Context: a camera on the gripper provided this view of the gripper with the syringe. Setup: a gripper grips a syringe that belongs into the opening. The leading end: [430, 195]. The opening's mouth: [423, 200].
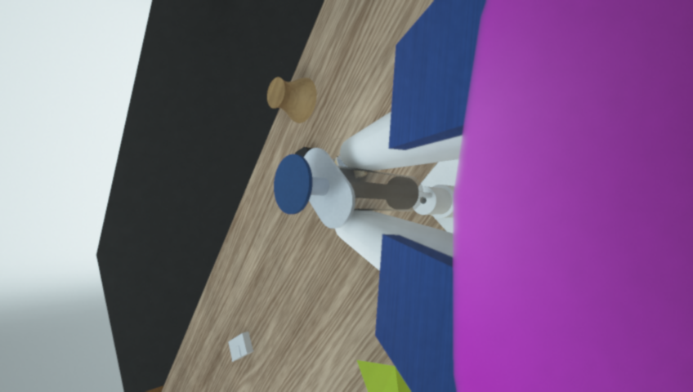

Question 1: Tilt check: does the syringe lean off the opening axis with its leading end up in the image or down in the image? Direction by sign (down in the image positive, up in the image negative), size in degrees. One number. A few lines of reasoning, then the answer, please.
Leading end at [430, 195]
50 mm back along its center line: [366, 190]
If it were straight, that would be at [369, 191]
The difference has a component of 1.1 px up in the image
At about 2.34 px/mm, that's 1.1 / 2.34 = 0.5 mm
Its back end leans asin(0.5 / 50) = 1° that way, so its leading end points down in the image
Answer: +1
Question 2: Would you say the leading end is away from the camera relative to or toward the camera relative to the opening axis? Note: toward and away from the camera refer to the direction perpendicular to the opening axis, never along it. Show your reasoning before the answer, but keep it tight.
Leading end at [430, 195], opening at [423, 200]
Gap along the axis ≈ 0.2 mm
Pushed straight in, it lands at [430, 195]
Its miss has a component of 6.7 px toward the camera
Scale that way ≈ 1.65 px/mm
Offset = 6.7 / 1.65 = 4.1 mm
Answer: toward
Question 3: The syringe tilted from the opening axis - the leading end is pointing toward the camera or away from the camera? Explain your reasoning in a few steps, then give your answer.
If it were straight, the syringe would be seen about 30° from end-on
It's seen about 32° from end-on
Its back end leans 32 - 30 = 2° away from the camera, so its leading end points toward the camera
Answer: toward
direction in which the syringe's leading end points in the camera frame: [0.71, 0.04, 0.70]
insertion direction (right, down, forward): [0.70, 0.03, 0.72]
